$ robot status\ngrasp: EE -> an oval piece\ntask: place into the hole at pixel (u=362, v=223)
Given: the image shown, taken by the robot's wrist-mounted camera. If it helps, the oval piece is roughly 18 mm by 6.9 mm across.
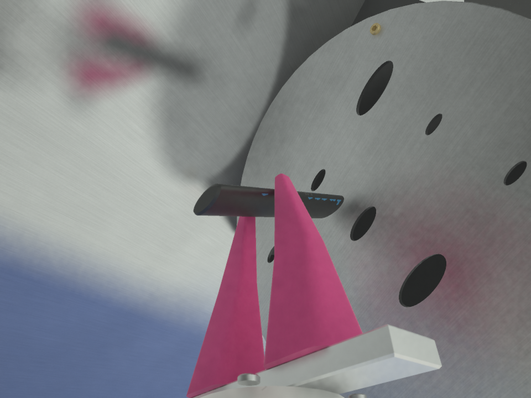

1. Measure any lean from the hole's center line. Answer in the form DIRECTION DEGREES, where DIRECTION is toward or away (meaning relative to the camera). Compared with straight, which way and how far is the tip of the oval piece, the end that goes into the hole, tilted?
away 1.7
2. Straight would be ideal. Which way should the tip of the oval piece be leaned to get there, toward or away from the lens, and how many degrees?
Toward the lens, 1.7°
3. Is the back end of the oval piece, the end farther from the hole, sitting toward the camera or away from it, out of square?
Toward the camera
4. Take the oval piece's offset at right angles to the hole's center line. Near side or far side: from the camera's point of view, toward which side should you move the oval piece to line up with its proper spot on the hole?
Near side
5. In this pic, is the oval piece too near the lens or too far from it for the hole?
Too far
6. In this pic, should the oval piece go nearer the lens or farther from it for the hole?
Nearer
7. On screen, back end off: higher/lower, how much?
Lower, 2.2°
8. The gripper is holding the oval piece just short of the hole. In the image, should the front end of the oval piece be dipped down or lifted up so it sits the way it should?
down
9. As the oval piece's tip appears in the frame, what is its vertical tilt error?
Tip tilted up
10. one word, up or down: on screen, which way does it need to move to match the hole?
down
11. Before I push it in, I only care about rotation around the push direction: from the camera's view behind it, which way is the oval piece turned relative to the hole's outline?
Clockwise
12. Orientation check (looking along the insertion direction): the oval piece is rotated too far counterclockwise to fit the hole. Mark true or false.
False
